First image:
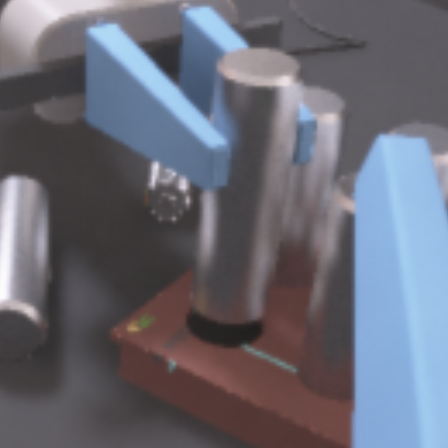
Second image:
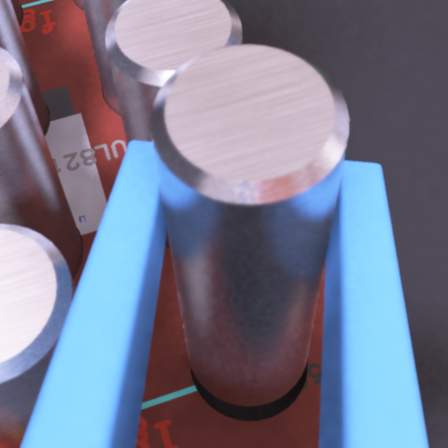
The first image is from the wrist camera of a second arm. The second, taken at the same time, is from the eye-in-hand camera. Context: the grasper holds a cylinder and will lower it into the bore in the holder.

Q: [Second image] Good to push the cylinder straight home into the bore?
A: Yes. It's lined up and straight, so guide it straight in.
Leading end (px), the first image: (228, 304)
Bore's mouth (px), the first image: (225, 322)
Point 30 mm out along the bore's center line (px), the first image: (236, 247)
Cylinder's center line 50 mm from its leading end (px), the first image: (248, 170)
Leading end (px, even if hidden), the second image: (247, 347)
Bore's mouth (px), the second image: (248, 359)
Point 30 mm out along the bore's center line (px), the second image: (249, 306)
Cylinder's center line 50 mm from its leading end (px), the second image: (248, 238)
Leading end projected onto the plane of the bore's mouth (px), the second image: (247, 359)
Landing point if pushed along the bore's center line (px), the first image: (226, 322)
